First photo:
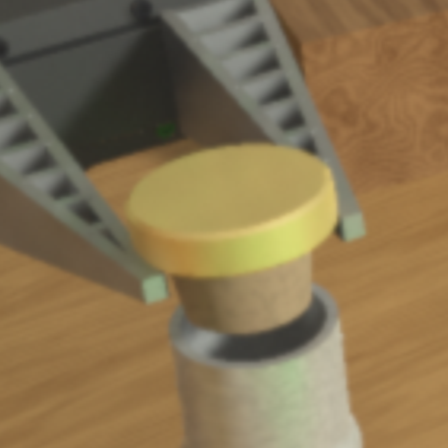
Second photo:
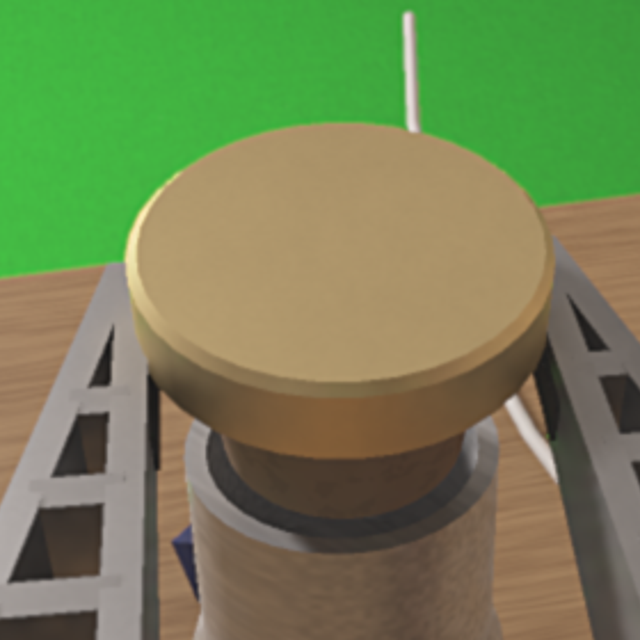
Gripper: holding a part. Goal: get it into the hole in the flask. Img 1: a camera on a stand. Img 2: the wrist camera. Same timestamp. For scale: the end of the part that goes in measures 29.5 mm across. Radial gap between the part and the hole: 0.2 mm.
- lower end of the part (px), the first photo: (248, 302)
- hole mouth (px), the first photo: (253, 320)
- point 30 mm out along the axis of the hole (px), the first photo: (236, 193)
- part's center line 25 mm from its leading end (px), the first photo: (228, 191)
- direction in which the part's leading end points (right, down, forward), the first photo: [0.10, 0.84, 0.53]
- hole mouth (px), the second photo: (342, 443)
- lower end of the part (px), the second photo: (343, 427)
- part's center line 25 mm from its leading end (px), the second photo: (341, 246)
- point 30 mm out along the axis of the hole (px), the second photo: (334, 209)
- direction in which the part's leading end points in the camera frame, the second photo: [-0.01, 0.74, 0.68]
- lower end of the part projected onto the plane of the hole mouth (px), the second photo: (344, 451)
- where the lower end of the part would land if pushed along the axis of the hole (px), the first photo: (250, 317)
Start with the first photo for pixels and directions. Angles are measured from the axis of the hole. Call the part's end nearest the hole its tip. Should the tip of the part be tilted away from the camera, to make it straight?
Yes
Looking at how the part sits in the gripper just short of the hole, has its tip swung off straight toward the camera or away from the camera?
Its tip has swung 6° toward the camera.
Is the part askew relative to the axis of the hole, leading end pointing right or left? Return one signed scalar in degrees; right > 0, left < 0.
2
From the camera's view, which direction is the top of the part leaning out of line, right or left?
Left
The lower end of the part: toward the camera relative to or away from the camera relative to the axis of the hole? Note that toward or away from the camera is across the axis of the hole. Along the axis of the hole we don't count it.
away
